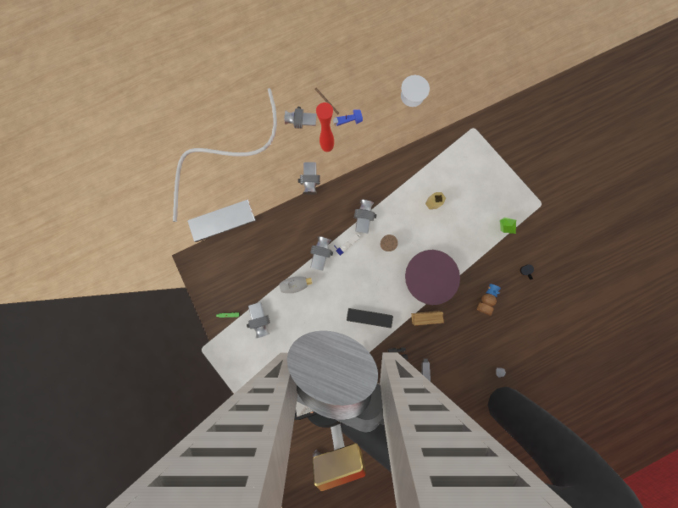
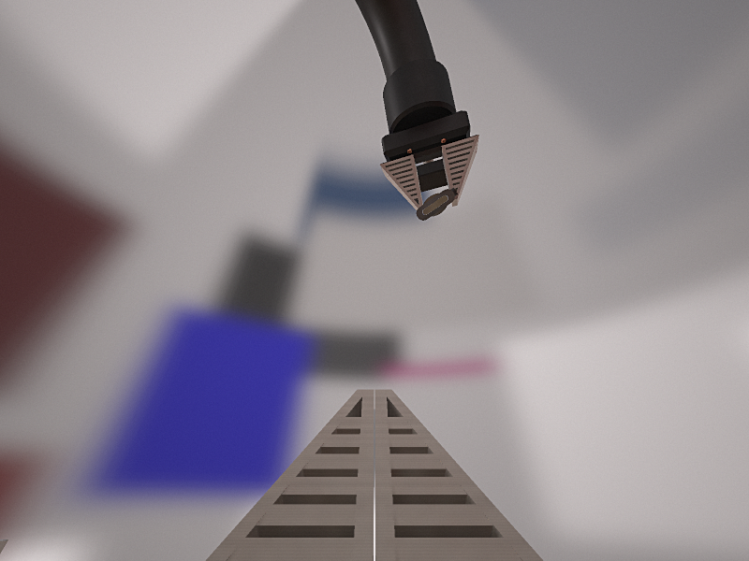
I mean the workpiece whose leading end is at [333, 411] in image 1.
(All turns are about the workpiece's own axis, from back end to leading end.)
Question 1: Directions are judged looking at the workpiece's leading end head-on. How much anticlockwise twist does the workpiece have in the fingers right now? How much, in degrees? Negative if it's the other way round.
21.4
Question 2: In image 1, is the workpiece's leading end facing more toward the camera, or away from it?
away
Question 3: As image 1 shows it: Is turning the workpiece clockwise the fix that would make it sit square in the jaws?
no
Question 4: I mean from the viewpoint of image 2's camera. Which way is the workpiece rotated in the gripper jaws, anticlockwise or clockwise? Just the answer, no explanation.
anticlockwise
